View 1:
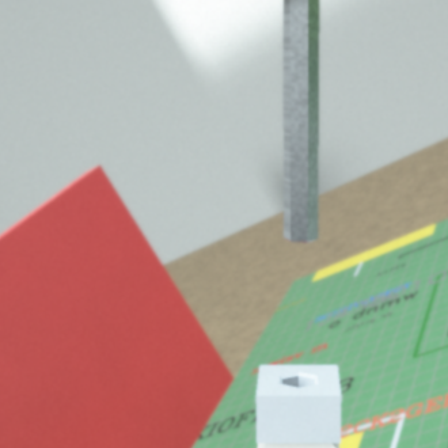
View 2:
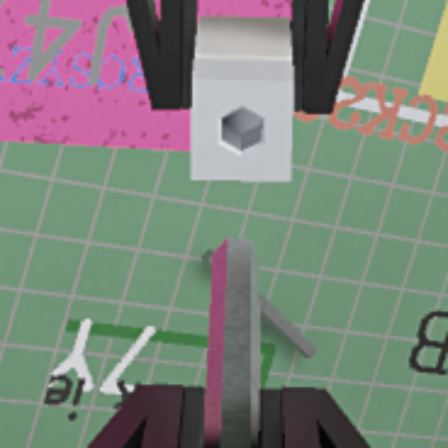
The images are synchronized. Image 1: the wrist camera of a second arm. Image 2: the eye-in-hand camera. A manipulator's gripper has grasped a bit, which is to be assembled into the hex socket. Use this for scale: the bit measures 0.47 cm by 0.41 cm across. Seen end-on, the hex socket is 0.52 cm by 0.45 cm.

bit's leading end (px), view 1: [300, 239]
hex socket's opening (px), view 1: [298, 379]
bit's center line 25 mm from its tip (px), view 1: [301, 50]
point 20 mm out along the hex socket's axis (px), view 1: [298, 234]
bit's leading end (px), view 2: [236, 255]
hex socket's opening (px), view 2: [241, 131]
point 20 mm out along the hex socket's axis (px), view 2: [240, 208]
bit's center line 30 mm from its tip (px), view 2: [232, 419]
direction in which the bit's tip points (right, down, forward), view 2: [0.00, -0.32, 0.95]
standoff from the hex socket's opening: 18 mm
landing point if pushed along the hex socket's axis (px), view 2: [237, 182]
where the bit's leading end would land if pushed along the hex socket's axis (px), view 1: [300, 364]
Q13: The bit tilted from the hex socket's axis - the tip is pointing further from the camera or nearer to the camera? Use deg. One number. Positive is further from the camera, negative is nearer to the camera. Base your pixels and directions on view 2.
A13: 0
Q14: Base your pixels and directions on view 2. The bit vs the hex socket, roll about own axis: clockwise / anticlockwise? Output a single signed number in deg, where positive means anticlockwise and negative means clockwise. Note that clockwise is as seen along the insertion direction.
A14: 22
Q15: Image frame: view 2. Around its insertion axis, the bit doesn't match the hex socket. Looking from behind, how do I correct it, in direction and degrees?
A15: Clockwise by 22°
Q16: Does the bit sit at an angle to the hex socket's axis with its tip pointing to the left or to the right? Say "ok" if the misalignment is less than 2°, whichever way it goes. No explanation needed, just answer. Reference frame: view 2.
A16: ok
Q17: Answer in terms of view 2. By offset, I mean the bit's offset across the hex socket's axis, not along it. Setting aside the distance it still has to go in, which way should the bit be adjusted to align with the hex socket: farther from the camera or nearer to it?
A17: Nearer
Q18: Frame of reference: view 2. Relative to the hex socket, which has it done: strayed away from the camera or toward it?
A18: away
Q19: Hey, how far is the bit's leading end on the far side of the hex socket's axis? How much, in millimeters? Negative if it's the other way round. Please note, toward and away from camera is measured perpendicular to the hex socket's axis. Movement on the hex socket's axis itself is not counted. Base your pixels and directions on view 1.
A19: 6
